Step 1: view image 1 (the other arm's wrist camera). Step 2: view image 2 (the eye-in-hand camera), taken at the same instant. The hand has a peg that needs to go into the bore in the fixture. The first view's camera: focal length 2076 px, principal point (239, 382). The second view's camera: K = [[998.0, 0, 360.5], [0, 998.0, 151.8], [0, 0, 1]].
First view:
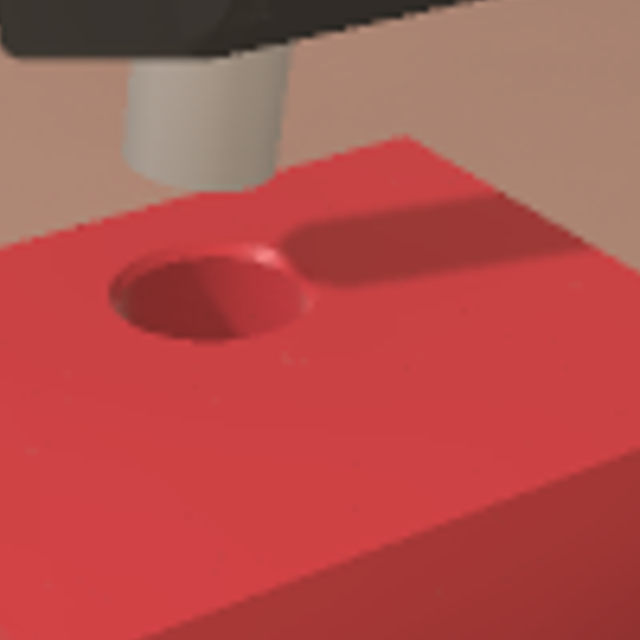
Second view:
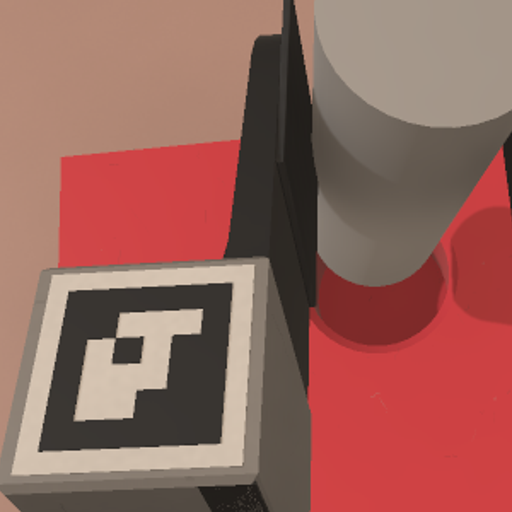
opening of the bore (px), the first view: (212, 289)
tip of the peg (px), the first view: (199, 158)
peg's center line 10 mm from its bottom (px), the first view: (208, 82)
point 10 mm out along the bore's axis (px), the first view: (211, 217)
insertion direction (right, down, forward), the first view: [0.02, 0.86, 0.51]
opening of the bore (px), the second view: (377, 272)
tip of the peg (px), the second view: (374, 222)
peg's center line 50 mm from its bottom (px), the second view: (406, 116)
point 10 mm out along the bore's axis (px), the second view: (373, 257)
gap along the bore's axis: 16 mm
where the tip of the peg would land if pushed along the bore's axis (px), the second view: (379, 249)
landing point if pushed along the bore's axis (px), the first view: (202, 276)

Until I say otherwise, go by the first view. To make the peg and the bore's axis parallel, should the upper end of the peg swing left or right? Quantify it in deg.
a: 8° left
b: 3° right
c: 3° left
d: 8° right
a

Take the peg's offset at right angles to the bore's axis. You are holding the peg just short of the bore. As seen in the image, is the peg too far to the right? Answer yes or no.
No

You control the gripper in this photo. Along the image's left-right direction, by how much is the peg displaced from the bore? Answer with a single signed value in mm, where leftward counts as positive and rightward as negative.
+1 mm

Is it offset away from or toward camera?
Away

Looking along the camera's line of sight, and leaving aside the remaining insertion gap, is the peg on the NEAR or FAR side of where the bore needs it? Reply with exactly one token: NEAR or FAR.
FAR

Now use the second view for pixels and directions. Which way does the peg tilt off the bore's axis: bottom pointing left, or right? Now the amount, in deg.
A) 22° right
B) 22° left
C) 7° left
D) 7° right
C

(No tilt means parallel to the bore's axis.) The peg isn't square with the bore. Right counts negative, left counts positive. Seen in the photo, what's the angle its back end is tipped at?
-7°
